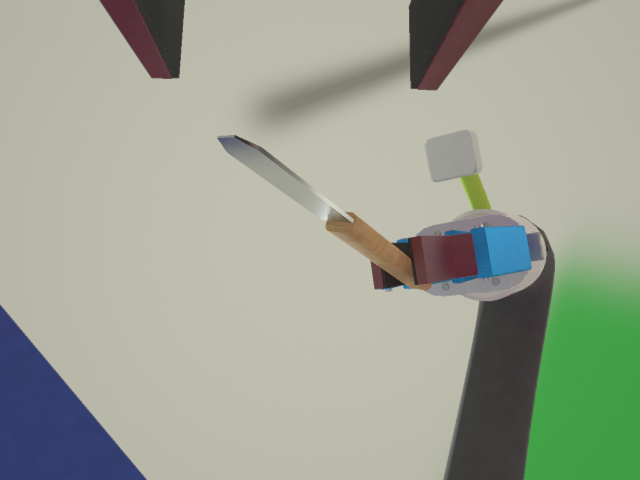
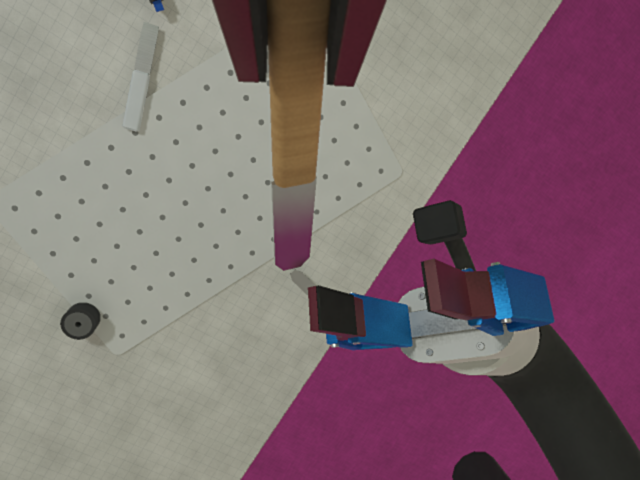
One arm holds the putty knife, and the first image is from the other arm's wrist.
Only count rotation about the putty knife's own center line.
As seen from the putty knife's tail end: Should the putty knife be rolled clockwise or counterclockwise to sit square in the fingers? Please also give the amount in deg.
Clockwise, 16 degrees
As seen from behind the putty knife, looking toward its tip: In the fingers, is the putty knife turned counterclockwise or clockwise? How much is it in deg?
Counterclockwise, 16 degrees
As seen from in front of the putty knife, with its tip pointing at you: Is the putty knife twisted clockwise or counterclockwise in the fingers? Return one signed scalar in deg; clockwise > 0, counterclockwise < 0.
16
